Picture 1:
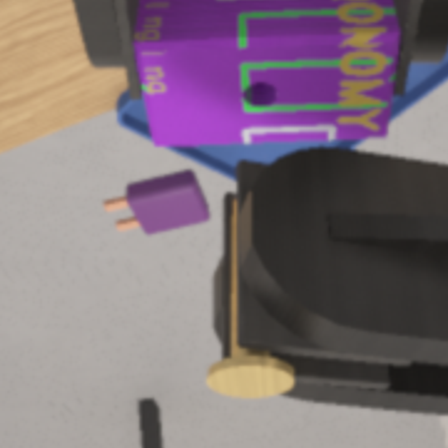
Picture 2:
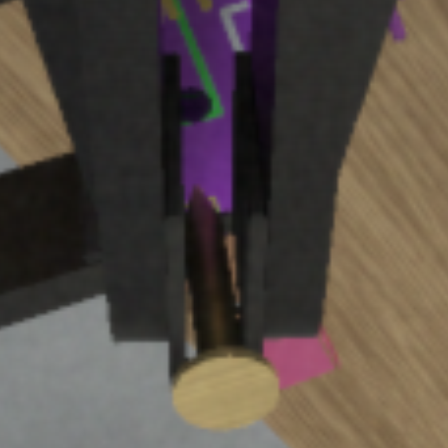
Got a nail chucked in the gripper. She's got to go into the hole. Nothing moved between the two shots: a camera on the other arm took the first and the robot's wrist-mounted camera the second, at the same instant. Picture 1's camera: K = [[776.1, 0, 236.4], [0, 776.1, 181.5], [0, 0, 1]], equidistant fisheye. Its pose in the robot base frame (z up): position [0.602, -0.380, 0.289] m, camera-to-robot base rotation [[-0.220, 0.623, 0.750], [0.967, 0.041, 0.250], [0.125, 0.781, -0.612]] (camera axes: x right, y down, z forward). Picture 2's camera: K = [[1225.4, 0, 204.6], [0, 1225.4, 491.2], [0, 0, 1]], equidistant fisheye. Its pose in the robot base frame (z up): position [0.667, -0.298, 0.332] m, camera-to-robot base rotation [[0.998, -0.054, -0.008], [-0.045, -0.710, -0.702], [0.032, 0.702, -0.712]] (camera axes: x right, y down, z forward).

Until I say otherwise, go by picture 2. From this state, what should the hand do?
Tilt the nail's tail end 2° left, pivoting on its tip. Shift the nail 1.4 mm closer to the camera. Then push it straight in.
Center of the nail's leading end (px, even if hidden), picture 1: (250, 164)
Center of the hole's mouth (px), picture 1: (260, 95)
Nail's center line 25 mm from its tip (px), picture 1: (250, 366)
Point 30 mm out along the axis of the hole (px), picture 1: (266, 303)
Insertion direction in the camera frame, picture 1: [0.00, -0.78, 0.63]
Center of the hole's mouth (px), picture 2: (190, 105)
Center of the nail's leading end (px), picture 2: (196, 186)
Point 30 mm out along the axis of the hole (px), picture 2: (204, 308)
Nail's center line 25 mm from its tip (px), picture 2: (223, 378)
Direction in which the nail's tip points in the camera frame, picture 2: [-0.09, -0.78, 0.62]
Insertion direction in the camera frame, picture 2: [-0.05, -0.78, 0.62]
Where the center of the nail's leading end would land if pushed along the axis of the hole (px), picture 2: (191, 117)
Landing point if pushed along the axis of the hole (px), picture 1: (249, 93)
